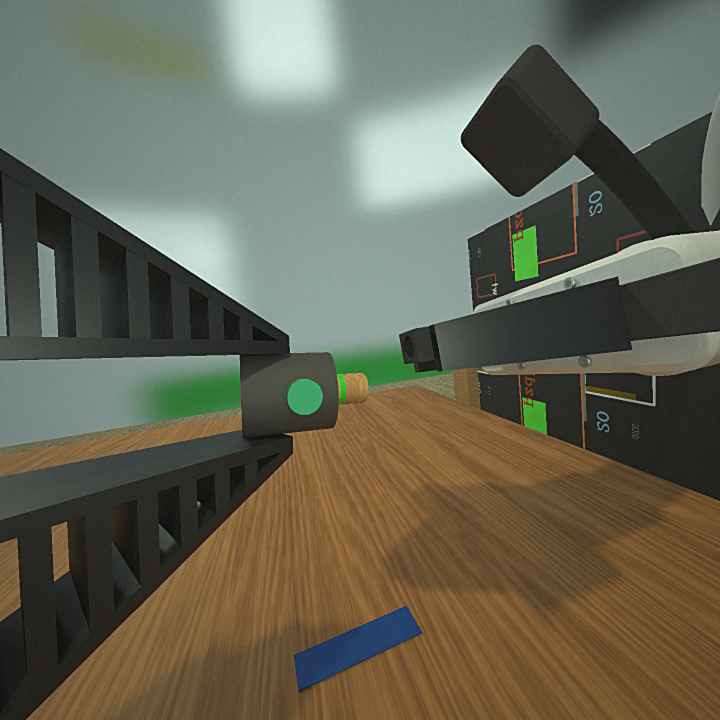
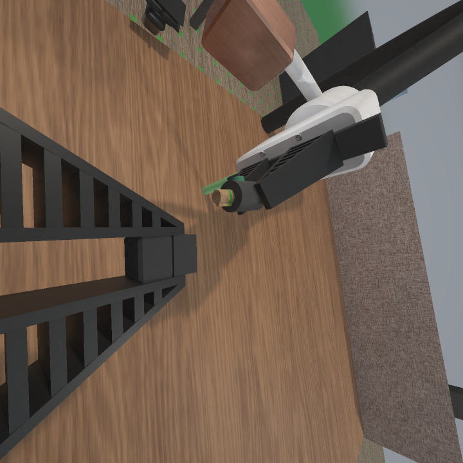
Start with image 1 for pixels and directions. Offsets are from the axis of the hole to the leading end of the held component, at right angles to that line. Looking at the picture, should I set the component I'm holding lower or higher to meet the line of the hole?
higher
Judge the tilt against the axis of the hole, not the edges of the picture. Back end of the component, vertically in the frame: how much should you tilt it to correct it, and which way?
7°, down
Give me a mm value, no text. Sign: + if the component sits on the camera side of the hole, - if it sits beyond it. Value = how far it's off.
27.9
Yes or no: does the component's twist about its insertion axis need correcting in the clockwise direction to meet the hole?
No
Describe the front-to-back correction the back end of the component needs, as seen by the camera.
Leaning away from the camera
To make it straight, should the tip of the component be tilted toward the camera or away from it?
The tip should be tilted 6° toward the camera.
